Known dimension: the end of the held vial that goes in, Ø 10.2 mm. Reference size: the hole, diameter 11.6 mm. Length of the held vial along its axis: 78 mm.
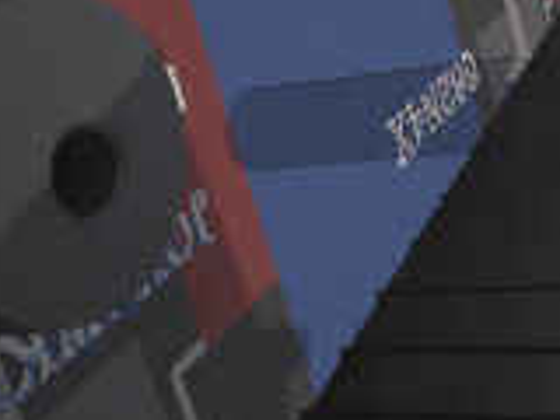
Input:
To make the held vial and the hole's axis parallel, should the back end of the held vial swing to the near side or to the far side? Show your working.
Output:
Tip at [249, 130]
30 mm back along its center line: [460, 107]
If it were straight, that would be at [464, 95]
The difference has a component of 5.5 px to the near side
At about 3.65 px/mm, that's 5.5 / 3.65 = 1.5 mm
Its back end leans asin(1.5 / 30) = 3° that way, so its tip points to the far side
=> Far side

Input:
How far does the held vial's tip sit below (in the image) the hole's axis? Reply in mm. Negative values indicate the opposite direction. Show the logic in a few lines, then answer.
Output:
Tip at [249, 130], hole at [91, 170]
Gap along the axis ≈ 22.9 mm
Pushed straight in, it lands at [105, 153]
Its miss has a component of 14.9 px toward the top of the picture
Scale that way ≈ 7.71 px/mm
Offset = 14.9 / 7.71 = 1.9 mm
=> -1.9

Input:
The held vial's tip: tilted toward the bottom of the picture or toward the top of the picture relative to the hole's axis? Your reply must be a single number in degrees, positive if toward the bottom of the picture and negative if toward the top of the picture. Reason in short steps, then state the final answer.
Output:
Tip at [249, 130]
30 mm back along its center line: [460, 107]
If it were straight, that would be at [464, 95]
The difference has a component of 11.3 px toward the bottom of the picture
At about 8.78 px/mm, that's 11.3 / 8.78 = 1.3 mm
Its back end leans asin(1.3 / 30) = 2° that way, so its tip points toward the top of the picture
=> -2

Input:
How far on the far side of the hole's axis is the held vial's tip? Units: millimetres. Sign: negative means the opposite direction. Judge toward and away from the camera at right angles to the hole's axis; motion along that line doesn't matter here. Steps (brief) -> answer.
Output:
Tip at [249, 130], hole at [91, 170]
Gap along the axis ≈ 22.9 mm
Pushed straight in, it lands at [105, 153]
Its miss has a component of 15.5 px to the far side
Scale that way ≈ 5.71 px/mm
Offset = 15.5 / 5.71 = 2.7 mm
=> 2.7

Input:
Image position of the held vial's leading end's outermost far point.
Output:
[271, 126]

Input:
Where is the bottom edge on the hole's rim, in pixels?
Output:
[95, 215]

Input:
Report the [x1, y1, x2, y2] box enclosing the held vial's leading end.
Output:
[224, 93, 272, 167]

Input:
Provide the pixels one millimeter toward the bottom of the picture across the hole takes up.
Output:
7.8

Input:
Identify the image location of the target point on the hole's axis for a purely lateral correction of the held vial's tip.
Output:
[237, 147]

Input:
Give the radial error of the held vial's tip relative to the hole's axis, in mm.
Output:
3.3 mm
